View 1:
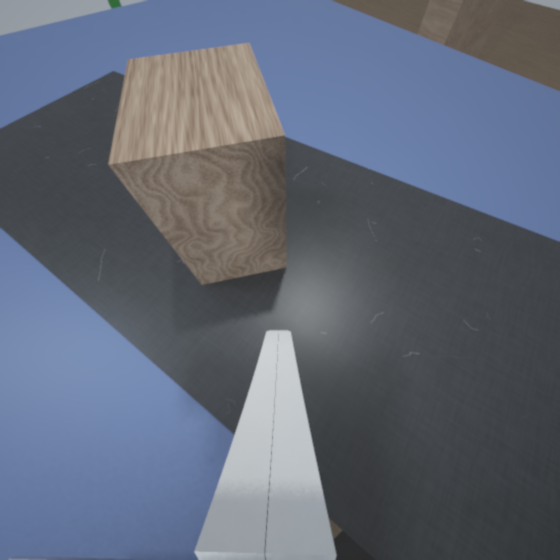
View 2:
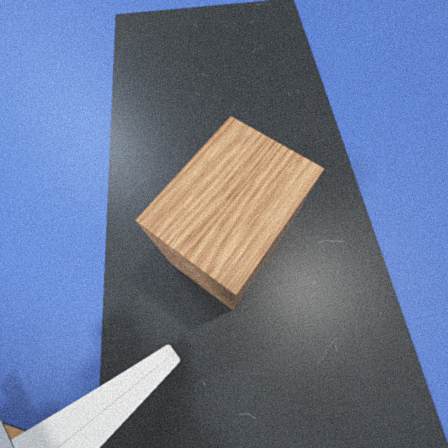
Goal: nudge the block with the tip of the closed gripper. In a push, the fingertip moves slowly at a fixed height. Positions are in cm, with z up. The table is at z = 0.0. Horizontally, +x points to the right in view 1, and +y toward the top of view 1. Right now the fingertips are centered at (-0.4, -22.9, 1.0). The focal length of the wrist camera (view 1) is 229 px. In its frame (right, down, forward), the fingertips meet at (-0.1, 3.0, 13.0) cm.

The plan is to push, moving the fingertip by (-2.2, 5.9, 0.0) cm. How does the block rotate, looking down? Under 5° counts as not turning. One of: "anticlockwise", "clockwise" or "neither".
neither

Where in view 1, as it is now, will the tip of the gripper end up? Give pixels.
(247, 247)
